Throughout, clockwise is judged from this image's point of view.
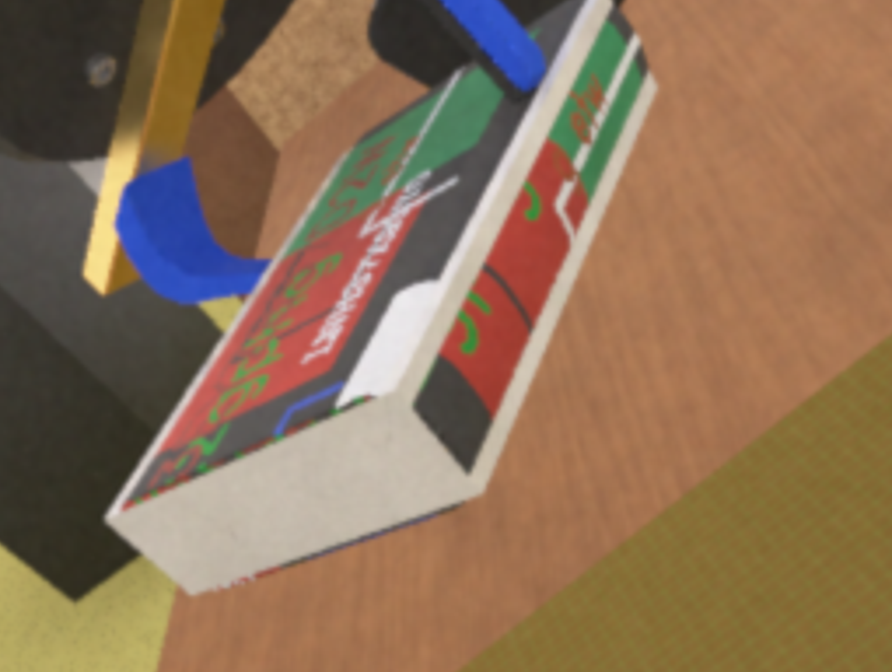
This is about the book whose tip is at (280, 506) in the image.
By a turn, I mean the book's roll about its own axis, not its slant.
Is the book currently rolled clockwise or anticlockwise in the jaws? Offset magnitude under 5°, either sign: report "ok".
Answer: clockwise
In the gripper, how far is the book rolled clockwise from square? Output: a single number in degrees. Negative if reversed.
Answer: +25
